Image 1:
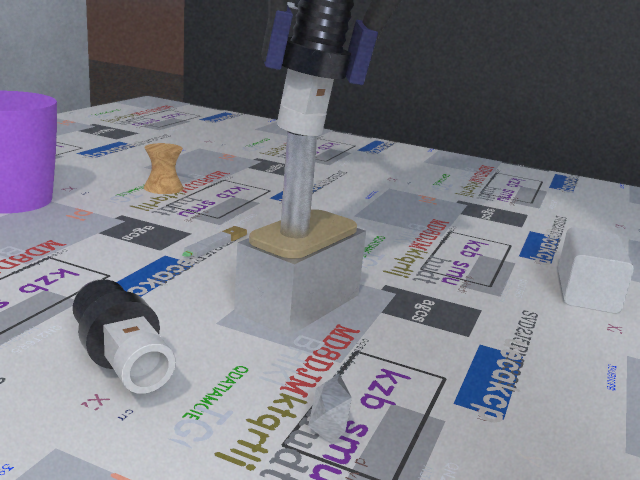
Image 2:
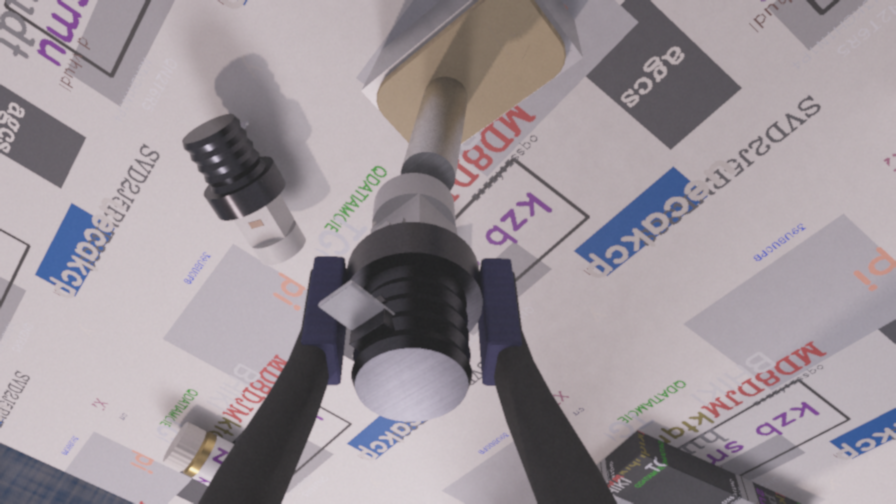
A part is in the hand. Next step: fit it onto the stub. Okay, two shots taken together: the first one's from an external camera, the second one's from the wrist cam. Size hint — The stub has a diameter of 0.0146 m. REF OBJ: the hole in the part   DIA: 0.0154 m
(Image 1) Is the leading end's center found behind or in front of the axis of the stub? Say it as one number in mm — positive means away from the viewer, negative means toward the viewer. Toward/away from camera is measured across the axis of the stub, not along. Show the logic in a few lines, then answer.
Image 1: leading end at [299, 128], stub at [302, 132]
Image 2: leading end at [414, 206], stub at [427, 176]
Let g be the gap along the axis, d the offset away from image 1's camera, and s the offset to the right in image 1
s ≈ -1.5 mm
In image 1 it looks 1.5 mm out along the axis: 0.97 g + 0.22 d = 1.5
In image 2 it looks 8.6 mm out along the axis: 0.51 g - 0.86 d + 0.02 s = 8.6
Solving: g = 3.4 mm, d = -8.0 mm
So: -8.0
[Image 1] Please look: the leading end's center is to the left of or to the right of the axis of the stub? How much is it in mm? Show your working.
Leading end at [299, 128], stub at [302, 132]
Gap along the axis ≈ 3.4 mm
Pushed straight on, it lands at [298, 135]
Its miss has a component of 3.3 px to the left
Scale that way ≈ 2.12 px/mm
Offset = 3.3 / 2.12 = 1.6 mm
So: 1.6 mm left
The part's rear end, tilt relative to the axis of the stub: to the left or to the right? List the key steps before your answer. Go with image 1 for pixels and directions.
Leading end at [299, 128]
50 mm back along its center line: [322, 18]
If it were straight, that would be at [308, 15]
The difference has a component of 14.8 px to the right
At about 2.3 px/mm, that's 14.8 / 2.3 = 6.4 mm
Its rear end leans asin(6.4 / 50) = 7° that way, so its leading end points to the left
So: right
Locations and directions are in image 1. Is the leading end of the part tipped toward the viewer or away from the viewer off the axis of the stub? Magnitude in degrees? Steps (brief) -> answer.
If it were straight, the part would be seen about 77° from end-on
It's seen about 76° from end-on
Its rear end leans 77 - 76 = 1° toward the viewer, so its leading end points away from the viewer
So: 1° away
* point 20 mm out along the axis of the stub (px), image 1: [305, 90]
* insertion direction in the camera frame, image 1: [-0.09, 0.92, 0.37]
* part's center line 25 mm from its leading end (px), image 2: [413, 267]
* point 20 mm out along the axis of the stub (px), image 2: [418, 218]
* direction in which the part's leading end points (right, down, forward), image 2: [-0.03, -0.63, 0.78]
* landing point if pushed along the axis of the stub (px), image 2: [415, 199]
